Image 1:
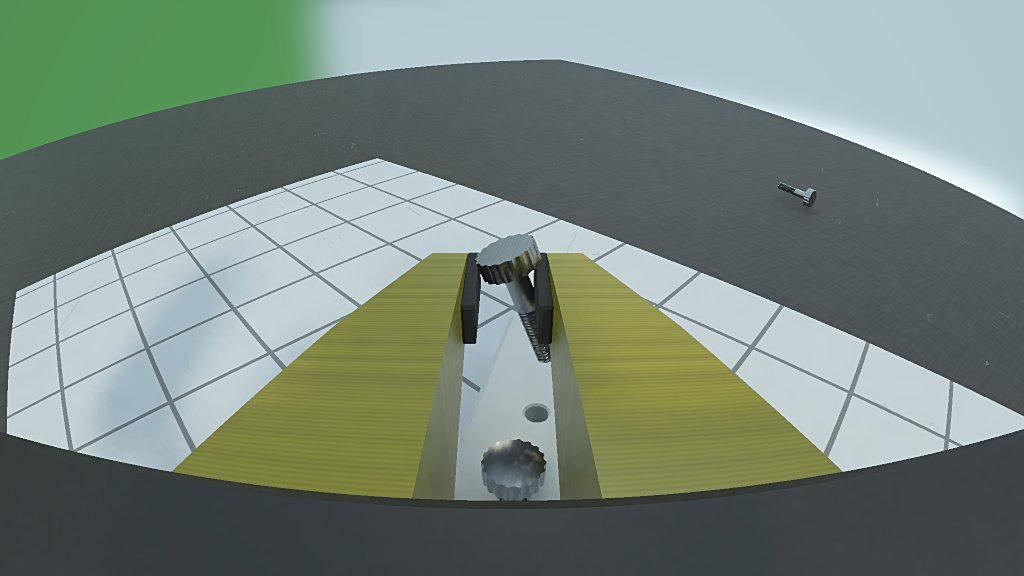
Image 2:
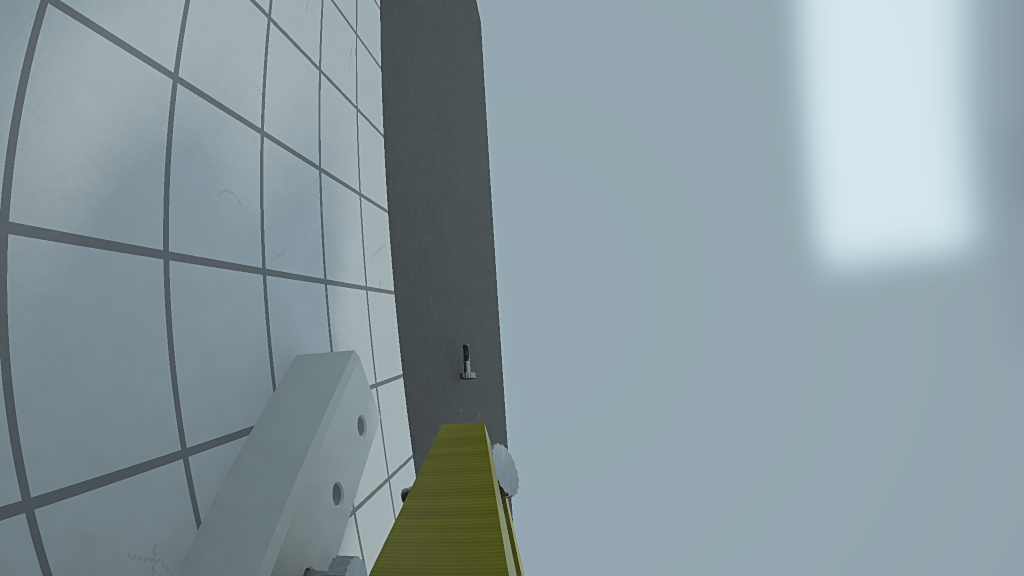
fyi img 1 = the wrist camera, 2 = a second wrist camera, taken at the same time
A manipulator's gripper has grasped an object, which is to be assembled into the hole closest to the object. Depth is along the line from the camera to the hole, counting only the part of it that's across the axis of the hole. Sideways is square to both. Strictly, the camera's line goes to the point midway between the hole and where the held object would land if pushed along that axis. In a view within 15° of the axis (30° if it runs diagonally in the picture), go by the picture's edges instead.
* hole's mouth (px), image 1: (536, 412)
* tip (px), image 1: (548, 356)
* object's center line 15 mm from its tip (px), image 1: (524, 298)
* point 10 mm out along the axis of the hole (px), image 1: (538, 380)
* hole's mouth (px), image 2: (338, 494)
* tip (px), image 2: (406, 498)
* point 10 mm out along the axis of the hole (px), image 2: (376, 494)
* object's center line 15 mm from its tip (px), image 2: (460, 483)
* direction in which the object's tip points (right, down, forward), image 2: [-0.88, 0.39, 0.27]
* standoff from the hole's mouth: 16.9 mm
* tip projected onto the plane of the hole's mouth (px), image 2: (341, 498)
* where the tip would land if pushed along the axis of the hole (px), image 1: (544, 412)
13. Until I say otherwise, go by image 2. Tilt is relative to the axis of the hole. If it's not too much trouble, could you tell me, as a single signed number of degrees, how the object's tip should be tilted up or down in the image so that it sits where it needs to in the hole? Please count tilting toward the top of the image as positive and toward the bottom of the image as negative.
+11.5°
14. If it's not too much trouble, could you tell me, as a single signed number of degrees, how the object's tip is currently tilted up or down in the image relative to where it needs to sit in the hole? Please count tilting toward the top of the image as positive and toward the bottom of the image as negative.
-11.5°
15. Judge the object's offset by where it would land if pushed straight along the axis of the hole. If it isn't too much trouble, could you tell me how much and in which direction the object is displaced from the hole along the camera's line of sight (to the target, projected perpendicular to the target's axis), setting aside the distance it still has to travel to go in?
1.6 mm away from the camera
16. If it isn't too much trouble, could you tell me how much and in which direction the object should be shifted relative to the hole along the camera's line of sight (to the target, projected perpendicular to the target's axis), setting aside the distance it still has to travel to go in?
1.6 mm toward the camera
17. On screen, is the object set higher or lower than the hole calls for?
lower
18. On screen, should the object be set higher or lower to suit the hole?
higher
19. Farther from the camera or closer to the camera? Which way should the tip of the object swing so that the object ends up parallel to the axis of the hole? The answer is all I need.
closer
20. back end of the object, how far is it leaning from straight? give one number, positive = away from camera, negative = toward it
-17.3°
